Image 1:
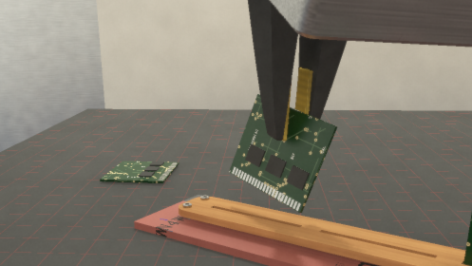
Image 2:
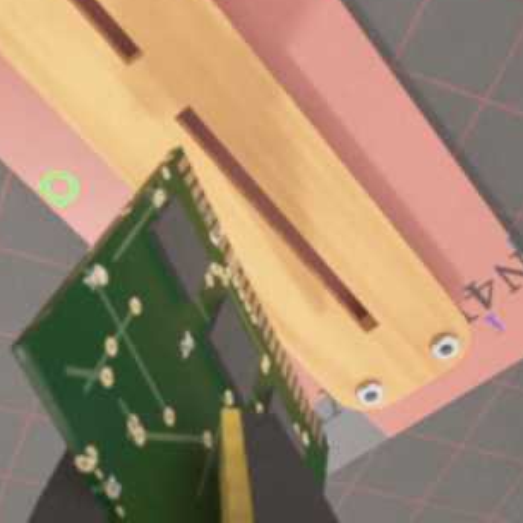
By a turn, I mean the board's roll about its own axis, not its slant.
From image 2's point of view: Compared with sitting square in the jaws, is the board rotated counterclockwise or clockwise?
Counterclockwise
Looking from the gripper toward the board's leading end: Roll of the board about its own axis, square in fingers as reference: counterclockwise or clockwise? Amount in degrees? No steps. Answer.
26° counterclockwise
